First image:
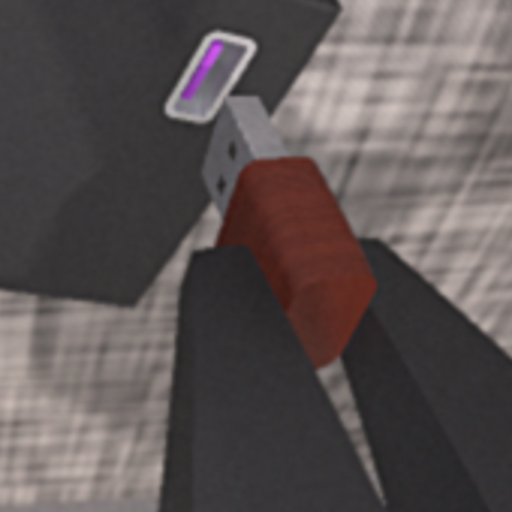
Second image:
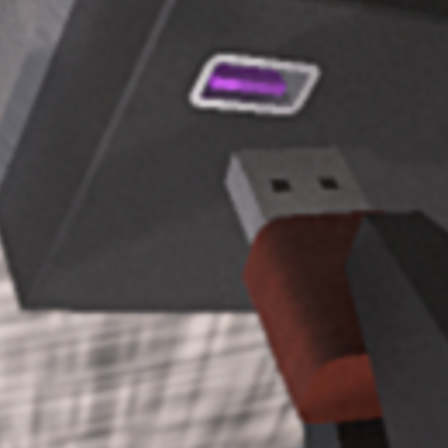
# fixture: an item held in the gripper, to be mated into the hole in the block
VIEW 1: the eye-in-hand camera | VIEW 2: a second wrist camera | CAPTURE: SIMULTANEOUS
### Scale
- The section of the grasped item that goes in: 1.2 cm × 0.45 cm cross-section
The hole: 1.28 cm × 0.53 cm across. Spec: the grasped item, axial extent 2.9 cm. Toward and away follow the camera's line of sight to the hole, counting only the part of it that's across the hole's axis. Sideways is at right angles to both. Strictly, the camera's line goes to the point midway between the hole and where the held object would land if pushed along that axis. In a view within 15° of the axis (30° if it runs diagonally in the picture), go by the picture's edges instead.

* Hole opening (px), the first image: [209, 78]
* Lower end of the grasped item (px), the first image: [228, 134]
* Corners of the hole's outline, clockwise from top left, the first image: [213, 37], [249, 46], [205, 117], [170, 110]
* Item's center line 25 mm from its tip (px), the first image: [304, 296]
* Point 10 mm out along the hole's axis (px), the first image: [228, 135]
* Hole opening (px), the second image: [255, 85]
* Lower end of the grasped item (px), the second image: [282, 164]
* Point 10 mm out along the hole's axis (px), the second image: [291, 148]
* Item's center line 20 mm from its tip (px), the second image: [347, 307]
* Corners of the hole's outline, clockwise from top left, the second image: [216, 61], [312, 72], [292, 107], [197, 98]
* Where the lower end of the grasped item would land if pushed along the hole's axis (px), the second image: [242, 91]
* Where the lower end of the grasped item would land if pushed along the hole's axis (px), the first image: [206, 70]

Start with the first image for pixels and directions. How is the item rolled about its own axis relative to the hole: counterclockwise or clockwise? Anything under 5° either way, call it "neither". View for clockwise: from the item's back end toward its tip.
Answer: Counterclockwise

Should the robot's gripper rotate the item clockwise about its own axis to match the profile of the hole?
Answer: Yes

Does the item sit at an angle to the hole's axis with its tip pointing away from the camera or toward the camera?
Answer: Away

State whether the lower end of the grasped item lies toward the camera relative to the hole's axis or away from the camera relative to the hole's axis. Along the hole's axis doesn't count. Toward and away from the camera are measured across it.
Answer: Toward

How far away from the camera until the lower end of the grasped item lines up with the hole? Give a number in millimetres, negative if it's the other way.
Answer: 1.6

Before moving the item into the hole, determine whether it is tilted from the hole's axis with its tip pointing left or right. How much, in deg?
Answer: Left, 6.0°

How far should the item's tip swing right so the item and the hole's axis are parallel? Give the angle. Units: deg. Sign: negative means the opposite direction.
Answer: 6.0

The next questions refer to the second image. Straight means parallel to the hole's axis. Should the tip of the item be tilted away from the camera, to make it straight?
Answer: No

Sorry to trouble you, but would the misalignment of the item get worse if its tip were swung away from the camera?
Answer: Yes
